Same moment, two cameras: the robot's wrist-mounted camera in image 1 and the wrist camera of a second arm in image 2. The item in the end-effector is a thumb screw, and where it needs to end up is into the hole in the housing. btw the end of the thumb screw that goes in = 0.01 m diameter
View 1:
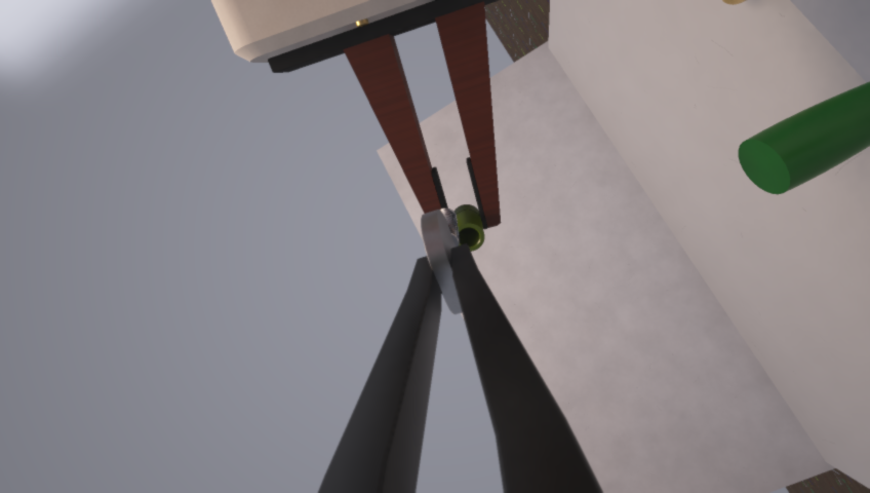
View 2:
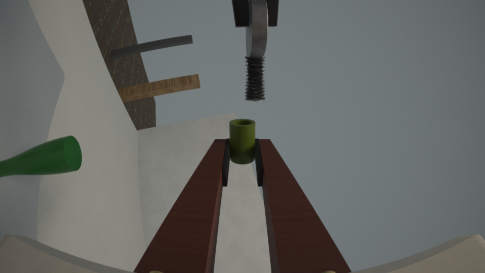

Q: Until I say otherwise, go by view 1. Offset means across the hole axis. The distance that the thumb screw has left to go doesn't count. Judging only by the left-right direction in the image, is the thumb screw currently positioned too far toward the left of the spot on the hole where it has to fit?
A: Yes
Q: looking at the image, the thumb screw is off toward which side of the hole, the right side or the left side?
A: the left side
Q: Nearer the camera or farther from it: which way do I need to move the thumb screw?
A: Farther from it.
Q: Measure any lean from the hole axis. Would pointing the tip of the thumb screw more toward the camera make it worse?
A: Yes
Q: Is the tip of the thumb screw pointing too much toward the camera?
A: Yes
